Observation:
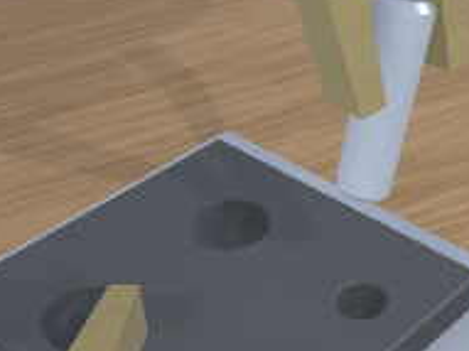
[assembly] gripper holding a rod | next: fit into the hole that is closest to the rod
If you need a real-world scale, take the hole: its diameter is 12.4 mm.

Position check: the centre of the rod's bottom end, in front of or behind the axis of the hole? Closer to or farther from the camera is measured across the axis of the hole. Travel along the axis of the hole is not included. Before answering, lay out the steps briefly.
Tip at [361, 192], hole at [360, 300]
Gap along the axis ≈ 27.0 mm
Pushed straight in, it lands at [364, 286]
Its miss has a component of 13.6 px away from the viewer
Scale that way ≈ 2.88 px/mm
Offset = 13.6 / 2.88 = 4.7 mm
Answer: Behind
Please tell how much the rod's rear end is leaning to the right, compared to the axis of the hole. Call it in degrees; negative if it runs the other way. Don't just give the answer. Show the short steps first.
Tip at [361, 192]
30 mm back along its center line: [394, 53]
If it were straight, that would be at [356, 61]
The difference has a component of 38.4 px to the right
At about 5.23 px/mm, that's 38.4 / 5.23 = 7.3 mm
Its rear end leans asin(7.3 / 30) = 14° that way, so its tip points to the left
Answer: 14
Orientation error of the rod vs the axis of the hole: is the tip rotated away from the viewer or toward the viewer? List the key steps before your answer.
If it were straight, the rod would be seen about 54° from end-on
It's seen about 66° from end-on
Its rear end leans 66 - 54 = 12° away from the viewer, so its tip points toward the viewer
Answer: Toward
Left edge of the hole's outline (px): [334, 301]
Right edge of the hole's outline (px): [387, 299]
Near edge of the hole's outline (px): [361, 318]
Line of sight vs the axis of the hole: 47 deg
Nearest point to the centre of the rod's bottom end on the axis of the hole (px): [357, 206]
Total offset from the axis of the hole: 4.8 mm
